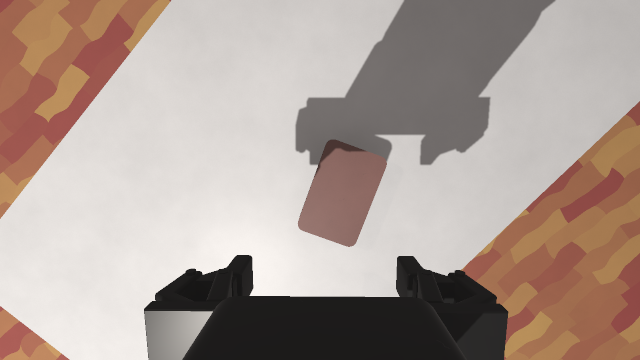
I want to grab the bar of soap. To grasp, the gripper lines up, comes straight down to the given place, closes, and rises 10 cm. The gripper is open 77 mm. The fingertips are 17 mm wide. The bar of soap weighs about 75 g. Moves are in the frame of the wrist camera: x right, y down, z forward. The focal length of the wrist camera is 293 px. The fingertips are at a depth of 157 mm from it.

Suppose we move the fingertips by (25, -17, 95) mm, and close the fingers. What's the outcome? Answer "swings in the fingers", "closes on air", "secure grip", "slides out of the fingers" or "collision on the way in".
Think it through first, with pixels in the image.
Open fingertips: (307, 218) and (397, 218)
Their height above the table: 11 mm
Way in: a finger hits the bar of soap at (299, 227).
Answer: collision on the way in

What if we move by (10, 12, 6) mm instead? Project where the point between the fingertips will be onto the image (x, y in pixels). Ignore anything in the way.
(342, 291)

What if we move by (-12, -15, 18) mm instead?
(304, 238)

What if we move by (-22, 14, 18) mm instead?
(287, 286)

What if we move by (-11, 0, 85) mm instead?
(309, 240)

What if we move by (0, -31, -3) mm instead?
(324, 215)

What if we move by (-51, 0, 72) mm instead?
(257, 243)

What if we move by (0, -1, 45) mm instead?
(323, 250)

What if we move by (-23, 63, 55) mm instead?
(291, 336)
